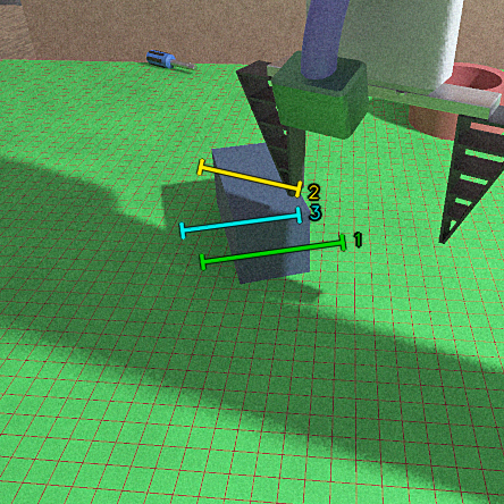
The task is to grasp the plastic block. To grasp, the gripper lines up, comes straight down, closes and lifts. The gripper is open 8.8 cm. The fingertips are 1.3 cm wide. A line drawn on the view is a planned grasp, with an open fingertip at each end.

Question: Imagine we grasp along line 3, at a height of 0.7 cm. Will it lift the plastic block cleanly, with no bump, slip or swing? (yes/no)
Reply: yes
